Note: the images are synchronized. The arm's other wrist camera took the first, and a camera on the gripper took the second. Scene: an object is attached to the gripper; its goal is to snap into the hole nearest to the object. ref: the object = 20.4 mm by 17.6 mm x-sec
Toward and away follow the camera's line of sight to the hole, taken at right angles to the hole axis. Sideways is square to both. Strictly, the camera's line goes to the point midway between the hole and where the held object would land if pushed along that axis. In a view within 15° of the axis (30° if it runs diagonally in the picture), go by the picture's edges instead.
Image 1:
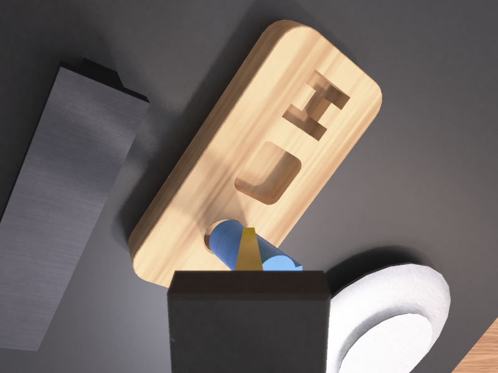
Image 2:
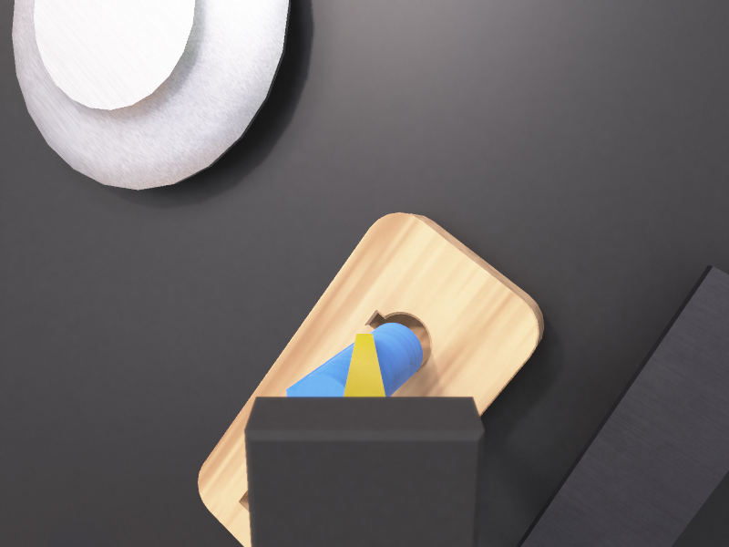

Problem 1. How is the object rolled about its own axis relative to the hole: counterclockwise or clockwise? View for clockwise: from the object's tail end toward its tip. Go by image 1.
counterclockwise
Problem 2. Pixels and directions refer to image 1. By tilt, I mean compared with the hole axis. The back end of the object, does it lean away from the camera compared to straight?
No
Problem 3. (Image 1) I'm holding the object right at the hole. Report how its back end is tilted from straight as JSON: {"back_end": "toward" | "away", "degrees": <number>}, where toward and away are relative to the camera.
{"back_end": "toward", "degrees": 8}
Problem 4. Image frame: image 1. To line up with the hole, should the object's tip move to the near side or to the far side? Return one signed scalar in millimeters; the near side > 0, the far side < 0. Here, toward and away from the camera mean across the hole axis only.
-1
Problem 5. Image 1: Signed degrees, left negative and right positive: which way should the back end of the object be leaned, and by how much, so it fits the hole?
-11°
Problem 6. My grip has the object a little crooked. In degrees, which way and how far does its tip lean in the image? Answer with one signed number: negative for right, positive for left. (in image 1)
11°
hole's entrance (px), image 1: [223, 237]
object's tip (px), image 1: [227, 238]
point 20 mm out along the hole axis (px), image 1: [238, 263]
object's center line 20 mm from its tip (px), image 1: [248, 256]
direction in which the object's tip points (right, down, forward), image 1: [-0.47, -0.25, 0.85]
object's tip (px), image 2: [395, 350]
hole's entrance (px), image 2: [401, 343]
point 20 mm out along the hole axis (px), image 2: [379, 354]
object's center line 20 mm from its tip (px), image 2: [364, 375]
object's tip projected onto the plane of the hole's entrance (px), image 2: [399, 348]
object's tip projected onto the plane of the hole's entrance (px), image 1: [224, 234]
